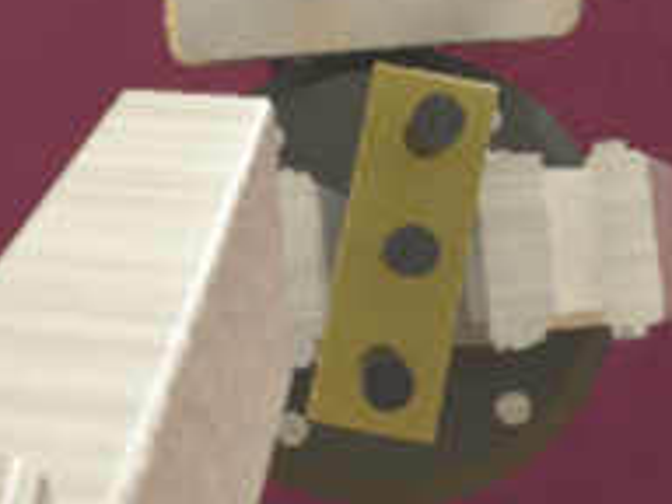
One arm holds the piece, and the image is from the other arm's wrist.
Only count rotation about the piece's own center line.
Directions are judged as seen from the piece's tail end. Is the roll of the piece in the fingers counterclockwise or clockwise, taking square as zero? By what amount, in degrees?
16° counterclockwise
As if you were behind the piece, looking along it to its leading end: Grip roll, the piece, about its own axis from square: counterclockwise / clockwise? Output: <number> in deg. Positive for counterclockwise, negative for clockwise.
16
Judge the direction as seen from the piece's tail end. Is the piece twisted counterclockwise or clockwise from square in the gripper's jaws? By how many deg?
16° counterclockwise
